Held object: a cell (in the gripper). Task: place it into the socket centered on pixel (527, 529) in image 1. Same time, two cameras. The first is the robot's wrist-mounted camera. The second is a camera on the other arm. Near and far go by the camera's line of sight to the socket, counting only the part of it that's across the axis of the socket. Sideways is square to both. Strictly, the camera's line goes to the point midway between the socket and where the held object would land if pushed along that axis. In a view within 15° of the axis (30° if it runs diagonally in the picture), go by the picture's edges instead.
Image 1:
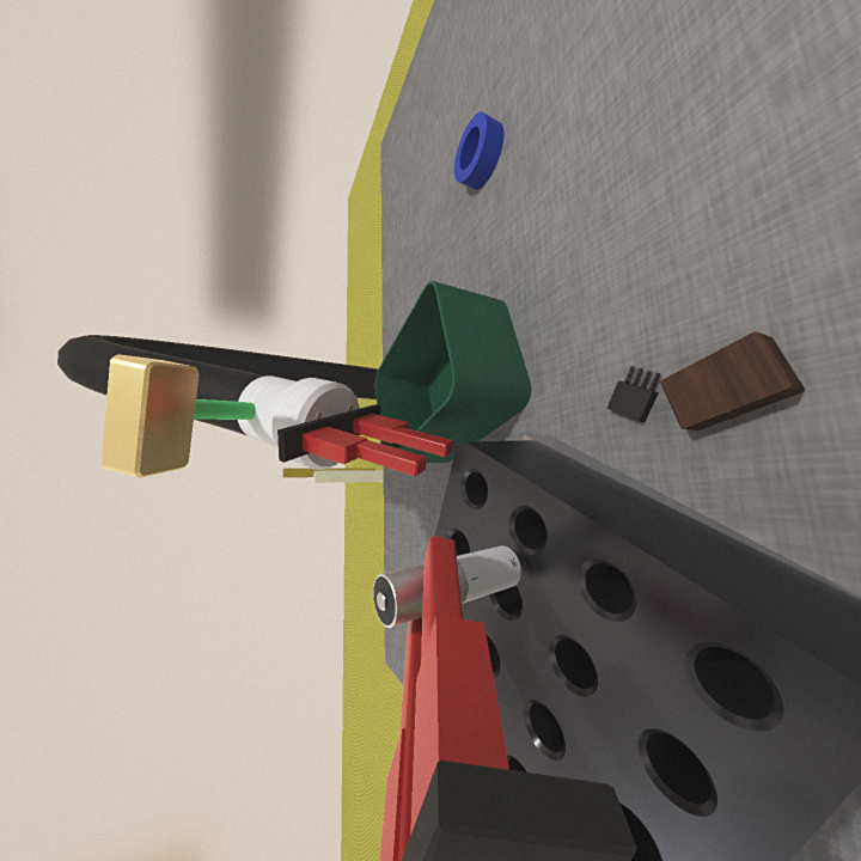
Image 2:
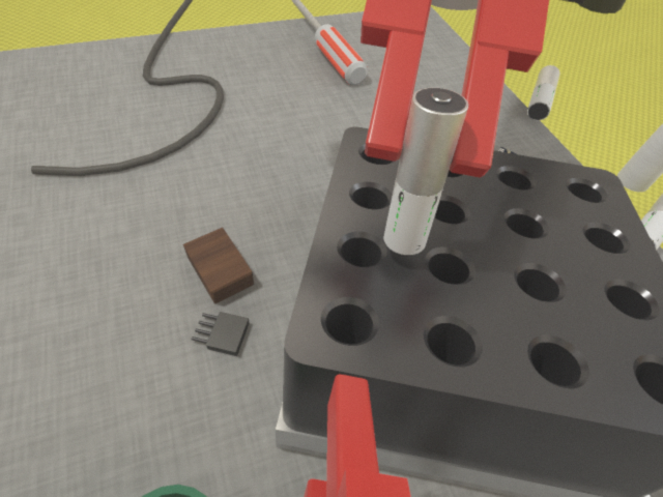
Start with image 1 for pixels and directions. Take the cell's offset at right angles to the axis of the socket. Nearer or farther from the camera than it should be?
farther
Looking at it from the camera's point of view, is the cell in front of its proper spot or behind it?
behind
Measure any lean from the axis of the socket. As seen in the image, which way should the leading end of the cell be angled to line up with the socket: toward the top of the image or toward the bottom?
top
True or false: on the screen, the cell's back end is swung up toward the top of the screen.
True
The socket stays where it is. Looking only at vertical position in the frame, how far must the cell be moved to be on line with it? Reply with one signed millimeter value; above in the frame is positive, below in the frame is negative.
+12.4 mm
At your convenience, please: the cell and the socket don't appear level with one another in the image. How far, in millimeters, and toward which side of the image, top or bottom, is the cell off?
Toward the bottom, 12.4 mm
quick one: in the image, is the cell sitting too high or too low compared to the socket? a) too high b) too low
b
